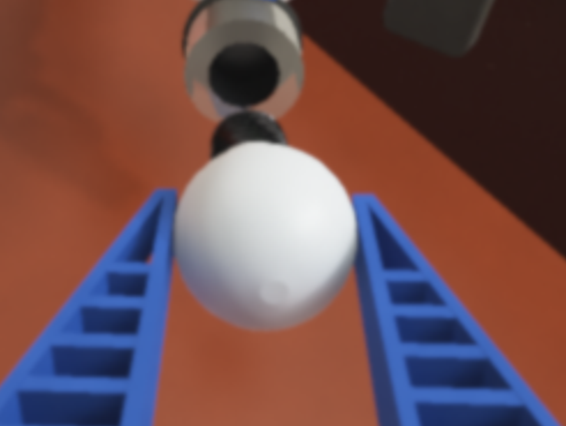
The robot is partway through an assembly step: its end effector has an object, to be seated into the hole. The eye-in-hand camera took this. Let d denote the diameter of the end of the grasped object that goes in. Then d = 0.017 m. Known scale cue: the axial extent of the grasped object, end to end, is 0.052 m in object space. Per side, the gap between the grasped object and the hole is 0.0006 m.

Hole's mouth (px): (244, 75)
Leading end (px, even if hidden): (247, 142)
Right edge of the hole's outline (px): (280, 73)
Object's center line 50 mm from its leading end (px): (272, 282)
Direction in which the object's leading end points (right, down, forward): [-0.07, -0.40, 0.92]
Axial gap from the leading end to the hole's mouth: 29.0 mm
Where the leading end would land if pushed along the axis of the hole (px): (244, 85)
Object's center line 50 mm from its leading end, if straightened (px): (256, 298)
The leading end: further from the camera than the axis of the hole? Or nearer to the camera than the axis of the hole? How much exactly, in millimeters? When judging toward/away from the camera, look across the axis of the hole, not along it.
Further, 2.7 mm
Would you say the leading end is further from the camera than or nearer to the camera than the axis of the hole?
Further
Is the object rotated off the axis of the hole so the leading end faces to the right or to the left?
Left
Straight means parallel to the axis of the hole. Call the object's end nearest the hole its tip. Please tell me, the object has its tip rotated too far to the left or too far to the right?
Too far to the left.
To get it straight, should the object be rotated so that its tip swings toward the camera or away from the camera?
Toward the camera
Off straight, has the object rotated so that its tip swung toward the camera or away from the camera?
Away from the camera
